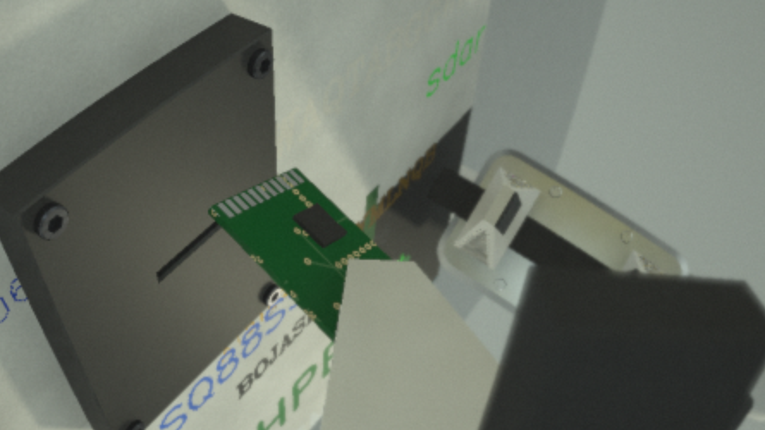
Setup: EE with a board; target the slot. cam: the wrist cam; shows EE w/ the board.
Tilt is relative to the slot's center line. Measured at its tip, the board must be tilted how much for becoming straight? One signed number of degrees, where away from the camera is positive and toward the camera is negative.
+7°
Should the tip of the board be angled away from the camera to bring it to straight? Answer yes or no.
yes
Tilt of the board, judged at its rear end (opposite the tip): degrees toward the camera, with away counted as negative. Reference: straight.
-7°
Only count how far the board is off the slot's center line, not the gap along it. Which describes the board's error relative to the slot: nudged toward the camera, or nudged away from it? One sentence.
It's nudged toward the camera.
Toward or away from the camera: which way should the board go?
Away from the camera
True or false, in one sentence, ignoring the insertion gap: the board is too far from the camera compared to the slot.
False, it is not too far from the camera.
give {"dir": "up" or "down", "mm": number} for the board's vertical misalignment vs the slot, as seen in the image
{"dir": "up", "mm": 15.3}
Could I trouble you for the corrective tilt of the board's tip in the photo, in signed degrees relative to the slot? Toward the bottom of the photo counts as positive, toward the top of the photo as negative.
+14°
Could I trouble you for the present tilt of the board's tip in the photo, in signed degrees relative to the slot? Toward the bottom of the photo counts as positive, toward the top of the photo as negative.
-14°
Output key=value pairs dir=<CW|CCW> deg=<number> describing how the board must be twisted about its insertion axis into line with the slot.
dir=CCW deg=15
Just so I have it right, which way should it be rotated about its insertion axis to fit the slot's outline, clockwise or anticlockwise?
Anticlockwise
